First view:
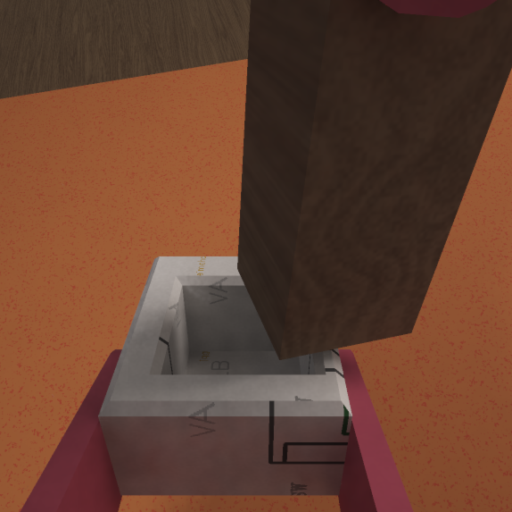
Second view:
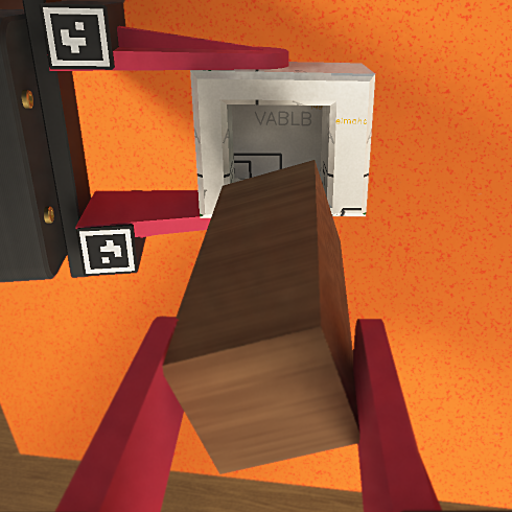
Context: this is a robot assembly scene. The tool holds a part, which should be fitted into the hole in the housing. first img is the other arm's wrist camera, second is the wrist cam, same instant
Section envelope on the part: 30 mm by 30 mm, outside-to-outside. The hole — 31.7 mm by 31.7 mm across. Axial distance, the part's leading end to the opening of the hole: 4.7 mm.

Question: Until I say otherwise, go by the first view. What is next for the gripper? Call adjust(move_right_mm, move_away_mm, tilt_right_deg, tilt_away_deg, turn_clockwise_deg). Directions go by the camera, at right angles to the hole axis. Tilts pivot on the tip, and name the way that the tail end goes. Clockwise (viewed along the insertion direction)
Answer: adjust(-17.8, -2.2, -4, 4, 18)
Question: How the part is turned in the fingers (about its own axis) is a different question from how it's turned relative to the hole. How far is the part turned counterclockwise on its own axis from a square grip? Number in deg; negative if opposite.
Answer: 18
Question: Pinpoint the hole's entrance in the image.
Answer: (240, 318)
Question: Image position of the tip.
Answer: (318, 299)
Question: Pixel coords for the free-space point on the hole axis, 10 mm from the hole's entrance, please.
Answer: (239, 283)
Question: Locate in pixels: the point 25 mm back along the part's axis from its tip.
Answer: (337, 202)
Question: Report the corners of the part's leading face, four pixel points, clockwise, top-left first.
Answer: (237, 269), (347, 253), (411, 333), (279, 360)
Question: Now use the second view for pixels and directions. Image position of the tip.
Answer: (283, 214)
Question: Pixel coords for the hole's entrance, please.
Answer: (279, 156)
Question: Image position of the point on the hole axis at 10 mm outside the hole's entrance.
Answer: (280, 165)
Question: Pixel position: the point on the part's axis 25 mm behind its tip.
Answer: (279, 254)
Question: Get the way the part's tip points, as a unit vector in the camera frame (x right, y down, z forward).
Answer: [-0.03, -0.45, 0.89]
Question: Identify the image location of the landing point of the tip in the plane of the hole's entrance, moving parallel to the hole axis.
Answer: (282, 208)
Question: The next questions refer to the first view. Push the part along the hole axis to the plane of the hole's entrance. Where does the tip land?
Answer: (317, 315)
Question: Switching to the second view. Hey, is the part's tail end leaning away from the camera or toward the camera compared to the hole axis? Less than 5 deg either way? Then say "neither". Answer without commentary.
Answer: neither
